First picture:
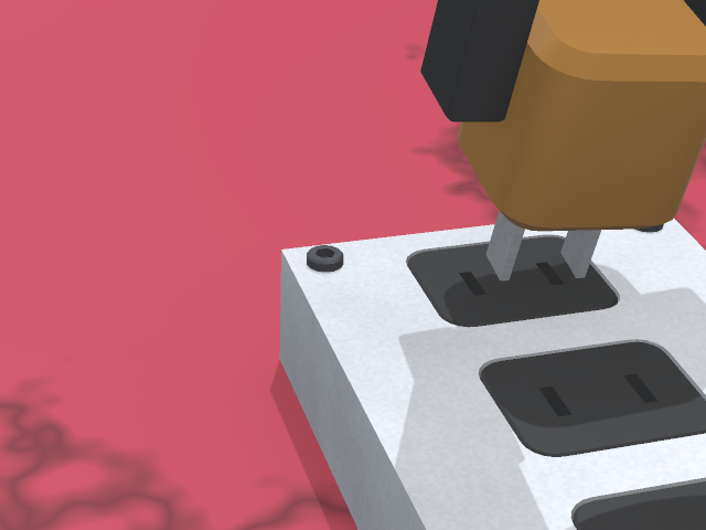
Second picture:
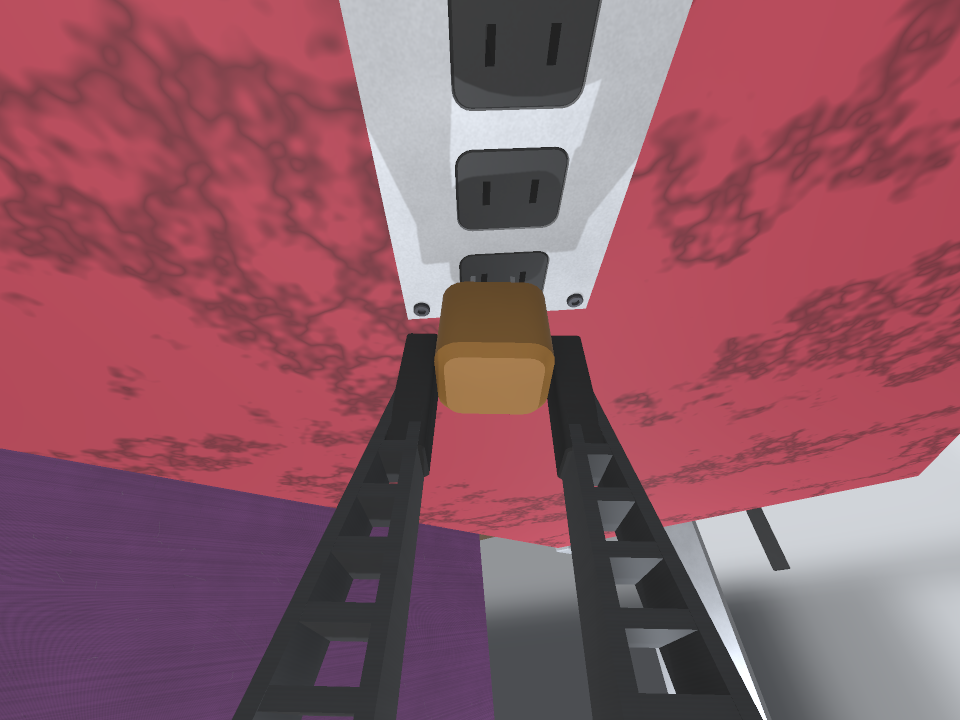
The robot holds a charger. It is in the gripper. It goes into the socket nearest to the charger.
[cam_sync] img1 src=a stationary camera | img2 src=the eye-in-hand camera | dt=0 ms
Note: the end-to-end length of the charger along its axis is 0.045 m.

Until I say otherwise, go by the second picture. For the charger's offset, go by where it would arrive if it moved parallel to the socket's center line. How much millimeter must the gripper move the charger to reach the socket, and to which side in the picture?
3.7 mm to the right
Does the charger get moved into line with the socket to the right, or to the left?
right
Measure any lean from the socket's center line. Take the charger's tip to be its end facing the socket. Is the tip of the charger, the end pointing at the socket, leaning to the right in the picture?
Yes
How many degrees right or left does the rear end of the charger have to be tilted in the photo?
4.5° right.
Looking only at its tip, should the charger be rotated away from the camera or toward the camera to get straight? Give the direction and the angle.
Toward the camera, 10.1°
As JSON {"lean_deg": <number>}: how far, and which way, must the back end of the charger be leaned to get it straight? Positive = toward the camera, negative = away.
{"lean_deg": -10.1}
